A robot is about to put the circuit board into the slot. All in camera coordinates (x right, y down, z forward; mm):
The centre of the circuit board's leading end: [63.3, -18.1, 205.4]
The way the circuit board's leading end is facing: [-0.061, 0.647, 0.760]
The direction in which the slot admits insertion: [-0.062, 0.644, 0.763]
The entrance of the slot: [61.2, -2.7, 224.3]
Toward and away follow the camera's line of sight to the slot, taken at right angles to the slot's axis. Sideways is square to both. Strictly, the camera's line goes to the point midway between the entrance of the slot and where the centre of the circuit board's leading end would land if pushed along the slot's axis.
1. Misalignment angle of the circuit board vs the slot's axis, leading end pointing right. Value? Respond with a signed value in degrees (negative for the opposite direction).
0
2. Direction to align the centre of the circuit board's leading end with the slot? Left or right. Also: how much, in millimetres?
left, 0.7 mm
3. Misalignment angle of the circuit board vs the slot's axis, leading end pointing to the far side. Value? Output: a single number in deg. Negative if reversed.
0
